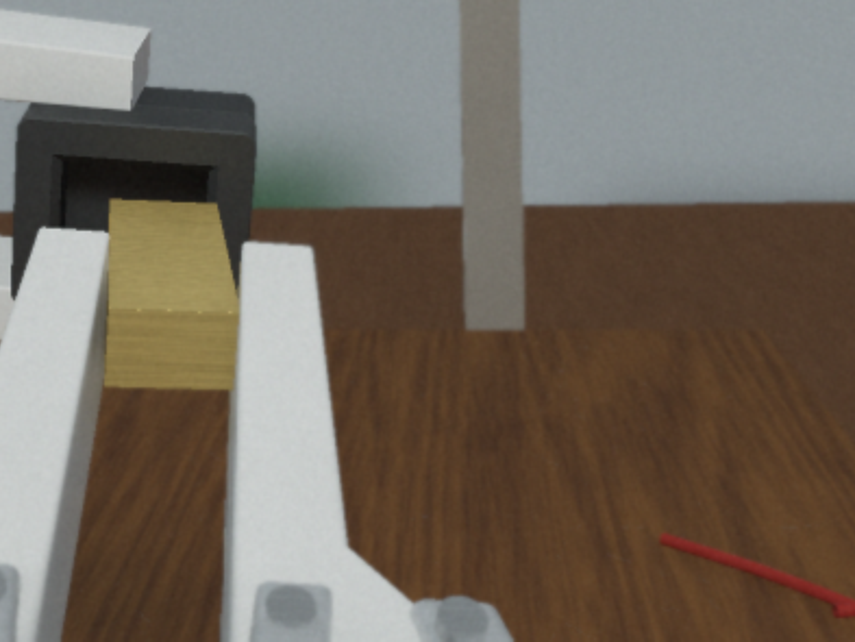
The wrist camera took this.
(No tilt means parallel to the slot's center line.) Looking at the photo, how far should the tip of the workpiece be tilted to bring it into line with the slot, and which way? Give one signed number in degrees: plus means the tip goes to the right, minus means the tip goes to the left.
5°
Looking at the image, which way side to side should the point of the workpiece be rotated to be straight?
Right
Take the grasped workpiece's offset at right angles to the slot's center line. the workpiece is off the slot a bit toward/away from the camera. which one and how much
toward, 1.5 mm
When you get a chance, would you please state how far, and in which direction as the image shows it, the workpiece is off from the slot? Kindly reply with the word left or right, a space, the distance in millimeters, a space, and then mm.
right 4.8 mm
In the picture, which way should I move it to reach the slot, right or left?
left
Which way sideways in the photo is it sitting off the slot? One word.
right
